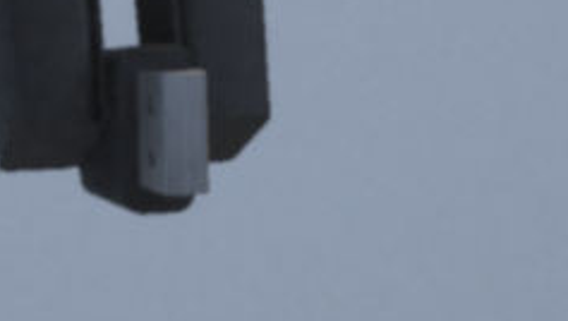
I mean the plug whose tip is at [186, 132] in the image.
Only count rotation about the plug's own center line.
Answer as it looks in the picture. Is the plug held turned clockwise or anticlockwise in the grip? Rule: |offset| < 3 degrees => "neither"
neither
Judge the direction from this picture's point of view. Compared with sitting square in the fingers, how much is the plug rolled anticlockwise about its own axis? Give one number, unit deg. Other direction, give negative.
0
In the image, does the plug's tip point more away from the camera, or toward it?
Toward
